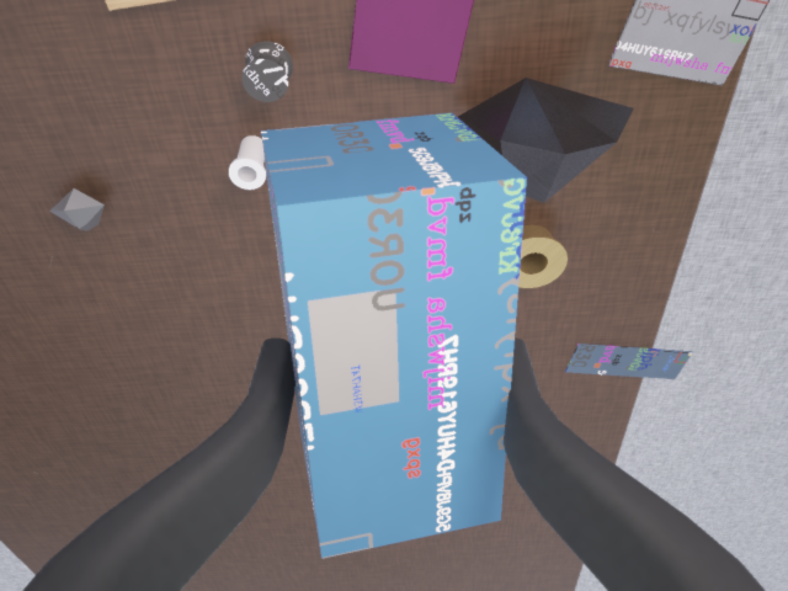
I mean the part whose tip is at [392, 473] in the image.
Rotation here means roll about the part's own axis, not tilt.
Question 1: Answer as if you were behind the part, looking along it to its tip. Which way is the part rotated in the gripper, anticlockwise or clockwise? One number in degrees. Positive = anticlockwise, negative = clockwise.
13

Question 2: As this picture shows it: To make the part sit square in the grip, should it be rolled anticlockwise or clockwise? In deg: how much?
13 deg clockwise

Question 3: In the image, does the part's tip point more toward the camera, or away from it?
away

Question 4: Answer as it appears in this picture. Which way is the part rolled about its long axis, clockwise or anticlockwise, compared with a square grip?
anticlockwise
